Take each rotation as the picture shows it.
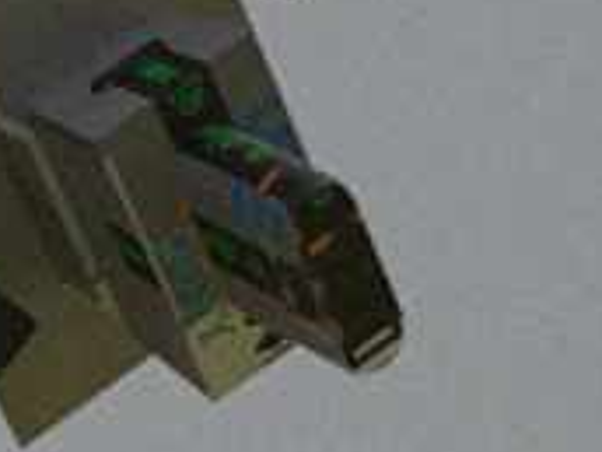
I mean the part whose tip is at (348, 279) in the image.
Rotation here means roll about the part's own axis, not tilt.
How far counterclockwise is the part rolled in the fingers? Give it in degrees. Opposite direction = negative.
-18
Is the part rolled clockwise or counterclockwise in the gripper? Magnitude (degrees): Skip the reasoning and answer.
18° clockwise
